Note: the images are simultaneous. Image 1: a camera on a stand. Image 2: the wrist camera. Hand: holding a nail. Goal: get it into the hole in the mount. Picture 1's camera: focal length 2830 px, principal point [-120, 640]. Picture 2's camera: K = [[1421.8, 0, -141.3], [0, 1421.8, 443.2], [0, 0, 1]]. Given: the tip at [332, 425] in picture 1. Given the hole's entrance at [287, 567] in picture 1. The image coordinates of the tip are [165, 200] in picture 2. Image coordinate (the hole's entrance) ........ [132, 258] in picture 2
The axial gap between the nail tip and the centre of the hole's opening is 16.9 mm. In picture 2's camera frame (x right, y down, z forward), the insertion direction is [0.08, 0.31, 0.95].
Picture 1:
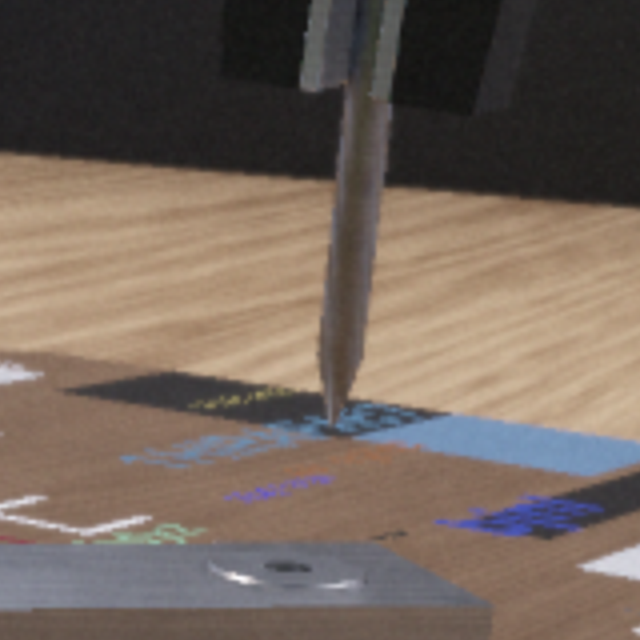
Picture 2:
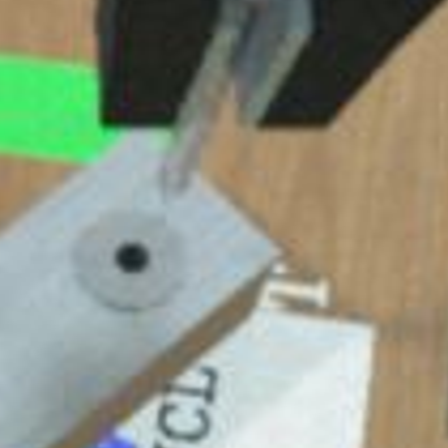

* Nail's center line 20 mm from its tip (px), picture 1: [351, 252]
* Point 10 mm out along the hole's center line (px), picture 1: [295, 482]
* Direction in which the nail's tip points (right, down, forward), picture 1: [-0.06, 0.95, 0.29]
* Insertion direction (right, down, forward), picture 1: [-0.05, 0.97, 0.24]
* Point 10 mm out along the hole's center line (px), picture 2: [139, 230]
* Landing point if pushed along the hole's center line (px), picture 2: [152, 248]
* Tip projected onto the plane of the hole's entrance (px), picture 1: [319, 568]

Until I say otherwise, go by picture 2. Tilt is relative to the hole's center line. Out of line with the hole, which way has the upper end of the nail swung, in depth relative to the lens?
Toward the lens

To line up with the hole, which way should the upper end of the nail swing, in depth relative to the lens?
Away from the lens

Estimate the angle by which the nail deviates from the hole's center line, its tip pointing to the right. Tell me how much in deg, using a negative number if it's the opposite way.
-2.6

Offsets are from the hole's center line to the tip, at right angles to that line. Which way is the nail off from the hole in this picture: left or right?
right

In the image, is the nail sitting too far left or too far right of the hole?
Right

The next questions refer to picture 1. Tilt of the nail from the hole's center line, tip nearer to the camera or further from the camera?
Further
